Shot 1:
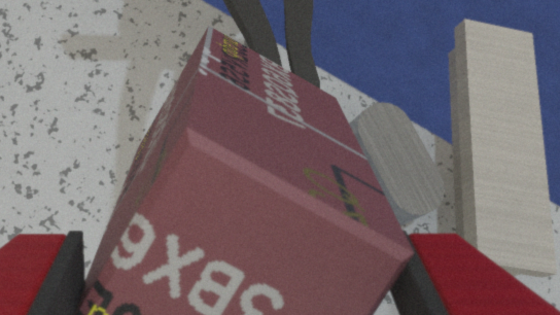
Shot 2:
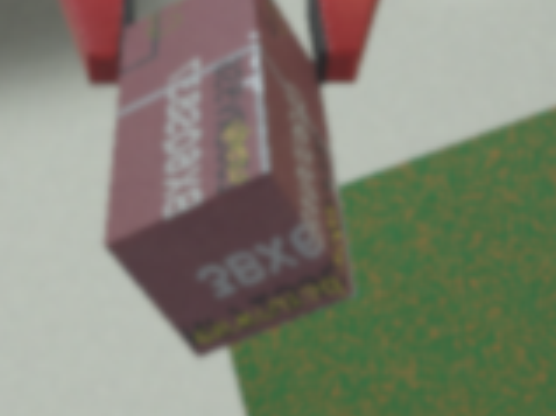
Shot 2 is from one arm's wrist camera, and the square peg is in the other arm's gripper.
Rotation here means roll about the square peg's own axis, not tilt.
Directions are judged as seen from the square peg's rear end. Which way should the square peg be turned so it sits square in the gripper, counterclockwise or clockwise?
Counterclockwise

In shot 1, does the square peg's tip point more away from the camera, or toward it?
Away

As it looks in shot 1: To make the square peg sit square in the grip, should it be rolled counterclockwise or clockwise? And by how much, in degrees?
Counterclockwise, 30 degrees
